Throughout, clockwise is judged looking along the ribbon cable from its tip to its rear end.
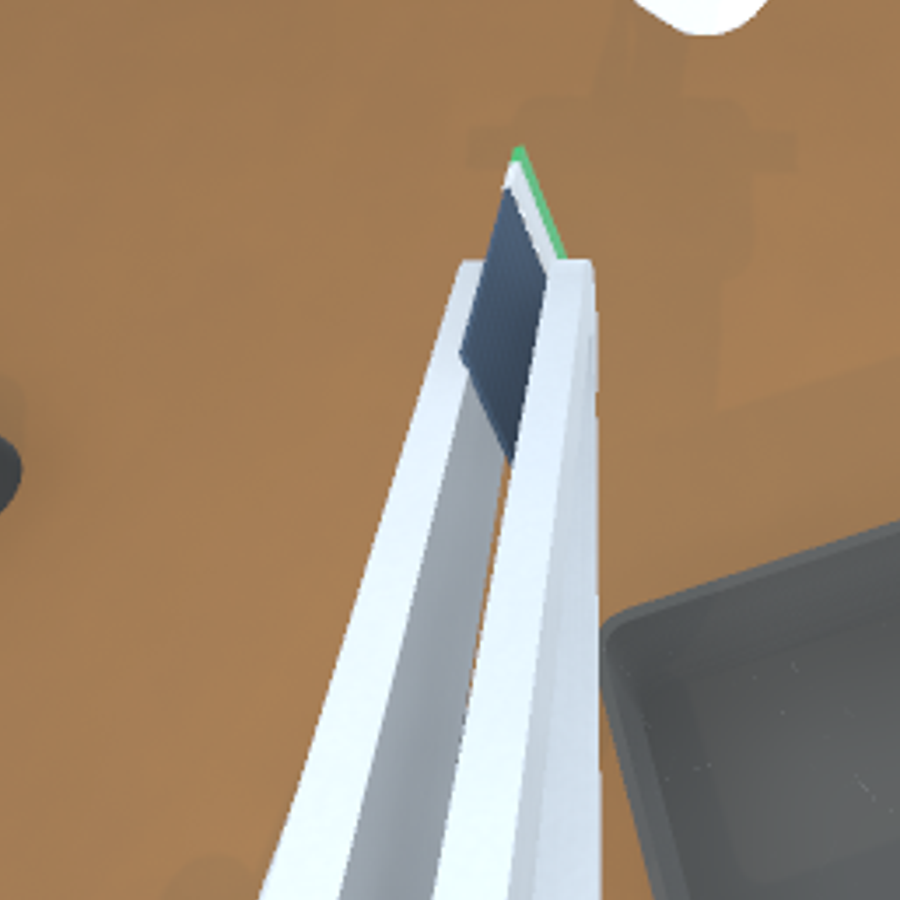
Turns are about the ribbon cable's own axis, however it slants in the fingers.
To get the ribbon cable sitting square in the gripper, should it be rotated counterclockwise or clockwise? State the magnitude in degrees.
Counterclockwise, 16°
